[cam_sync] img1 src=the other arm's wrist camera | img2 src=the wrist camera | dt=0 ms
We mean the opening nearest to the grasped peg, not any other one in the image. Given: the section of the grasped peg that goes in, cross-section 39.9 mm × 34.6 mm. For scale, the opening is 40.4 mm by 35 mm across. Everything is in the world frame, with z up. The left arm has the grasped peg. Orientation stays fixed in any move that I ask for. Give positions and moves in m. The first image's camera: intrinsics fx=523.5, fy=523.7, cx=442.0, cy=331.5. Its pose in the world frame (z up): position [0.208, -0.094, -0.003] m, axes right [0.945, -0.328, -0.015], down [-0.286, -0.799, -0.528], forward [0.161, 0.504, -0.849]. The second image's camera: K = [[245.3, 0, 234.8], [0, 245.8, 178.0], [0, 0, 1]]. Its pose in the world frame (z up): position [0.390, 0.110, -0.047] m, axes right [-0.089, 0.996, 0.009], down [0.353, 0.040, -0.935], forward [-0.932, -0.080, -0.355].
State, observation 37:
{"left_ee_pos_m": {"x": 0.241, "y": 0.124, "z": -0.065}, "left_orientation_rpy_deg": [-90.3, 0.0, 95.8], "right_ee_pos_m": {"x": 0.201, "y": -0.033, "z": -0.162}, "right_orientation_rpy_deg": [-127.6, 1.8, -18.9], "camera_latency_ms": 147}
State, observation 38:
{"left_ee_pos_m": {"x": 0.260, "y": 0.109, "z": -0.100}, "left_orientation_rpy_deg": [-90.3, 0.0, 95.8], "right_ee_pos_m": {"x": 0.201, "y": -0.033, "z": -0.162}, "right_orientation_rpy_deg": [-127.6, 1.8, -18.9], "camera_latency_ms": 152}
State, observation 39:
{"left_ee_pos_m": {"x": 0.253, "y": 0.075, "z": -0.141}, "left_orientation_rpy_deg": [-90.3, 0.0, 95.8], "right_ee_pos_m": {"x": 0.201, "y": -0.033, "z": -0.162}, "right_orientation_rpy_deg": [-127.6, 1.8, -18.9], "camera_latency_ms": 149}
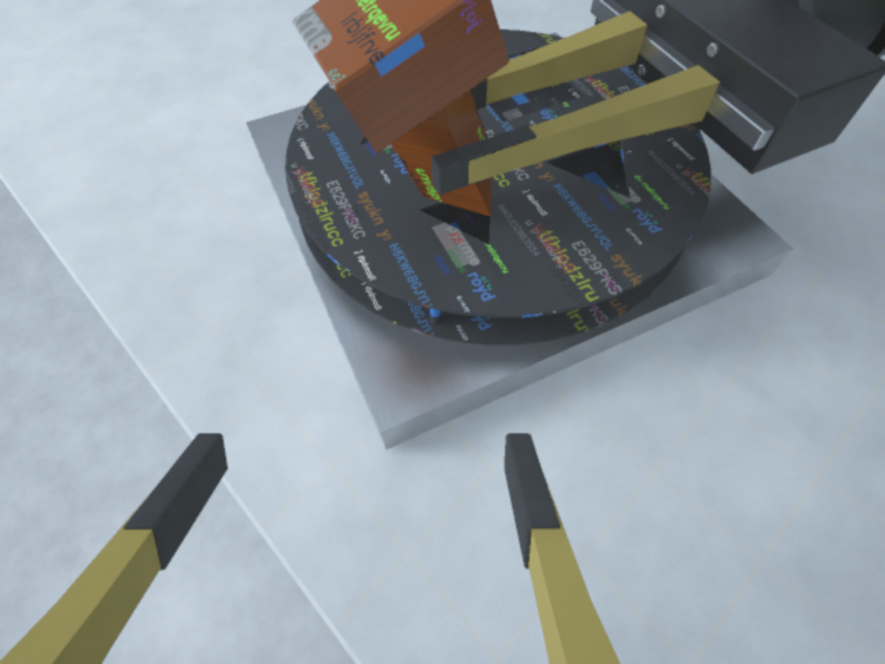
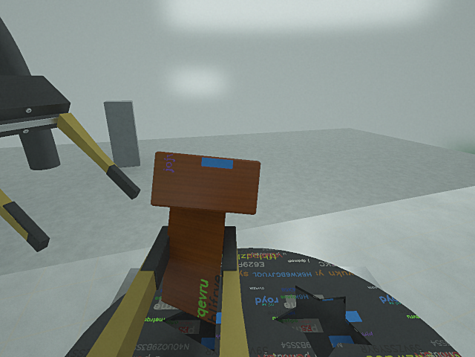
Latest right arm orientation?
[-127.6, 1.8, -18.9]
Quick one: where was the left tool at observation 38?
{"x": 0.260, "y": 0.109, "z": -0.100}
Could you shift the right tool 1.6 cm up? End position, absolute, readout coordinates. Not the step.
{"x": 0.201, "y": -0.033, "z": -0.146}
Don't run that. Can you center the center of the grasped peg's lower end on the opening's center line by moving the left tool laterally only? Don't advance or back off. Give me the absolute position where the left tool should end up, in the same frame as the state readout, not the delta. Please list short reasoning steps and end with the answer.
Now at {"x": 0.253, "y": 0.075, "z": -0.141}
Move by {"x": -0.001, "y": -0.001, "z": 0.000}
x: 0.253 - 0.001 = 0.252
y: 0.075 - 0.001 = 0.074
z: -0.141 + 0.000 = -0.141
=> {"x": 0.252, "y": 0.074, "z": -0.141}
